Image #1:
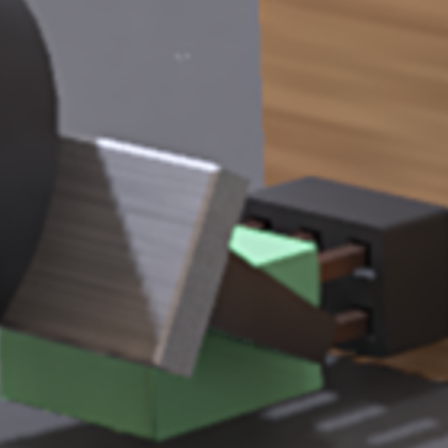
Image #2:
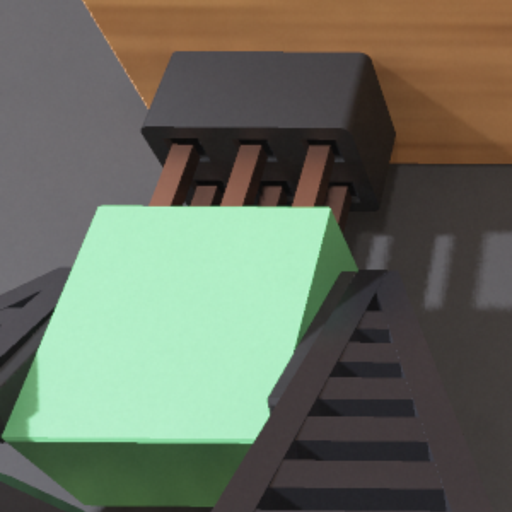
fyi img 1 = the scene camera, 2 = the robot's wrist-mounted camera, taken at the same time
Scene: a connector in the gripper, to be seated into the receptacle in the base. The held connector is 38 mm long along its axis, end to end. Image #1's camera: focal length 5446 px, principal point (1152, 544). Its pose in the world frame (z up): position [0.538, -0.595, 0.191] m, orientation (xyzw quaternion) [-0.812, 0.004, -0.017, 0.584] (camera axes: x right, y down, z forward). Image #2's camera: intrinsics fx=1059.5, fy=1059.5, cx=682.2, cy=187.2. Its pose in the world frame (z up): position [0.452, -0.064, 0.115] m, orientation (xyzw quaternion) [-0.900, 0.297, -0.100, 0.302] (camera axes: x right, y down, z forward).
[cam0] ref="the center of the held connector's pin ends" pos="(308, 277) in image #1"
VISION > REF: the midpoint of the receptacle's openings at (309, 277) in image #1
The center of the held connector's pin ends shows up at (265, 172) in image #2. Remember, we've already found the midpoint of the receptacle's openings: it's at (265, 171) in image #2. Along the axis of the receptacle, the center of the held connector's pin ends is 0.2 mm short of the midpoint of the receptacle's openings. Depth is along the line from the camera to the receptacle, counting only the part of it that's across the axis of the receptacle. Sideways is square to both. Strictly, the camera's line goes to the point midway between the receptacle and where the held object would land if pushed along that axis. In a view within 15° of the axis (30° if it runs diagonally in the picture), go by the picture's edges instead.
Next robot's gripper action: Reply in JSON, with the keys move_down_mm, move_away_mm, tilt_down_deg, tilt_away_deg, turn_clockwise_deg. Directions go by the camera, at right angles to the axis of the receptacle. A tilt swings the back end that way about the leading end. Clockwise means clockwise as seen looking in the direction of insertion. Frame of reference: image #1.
{"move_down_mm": 0.0, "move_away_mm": 0.0, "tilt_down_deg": 0, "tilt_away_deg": 0, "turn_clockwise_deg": 0}
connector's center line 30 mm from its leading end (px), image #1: (124, 332)
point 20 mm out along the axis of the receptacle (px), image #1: (188, 313)
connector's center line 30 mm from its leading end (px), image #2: (193, 401)
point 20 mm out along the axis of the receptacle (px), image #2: (220, 315)
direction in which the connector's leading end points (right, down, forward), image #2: [0.01, -0.80, 0.60]
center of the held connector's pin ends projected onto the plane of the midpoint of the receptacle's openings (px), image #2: (265, 171)
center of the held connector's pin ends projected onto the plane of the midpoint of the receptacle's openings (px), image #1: (309, 277)
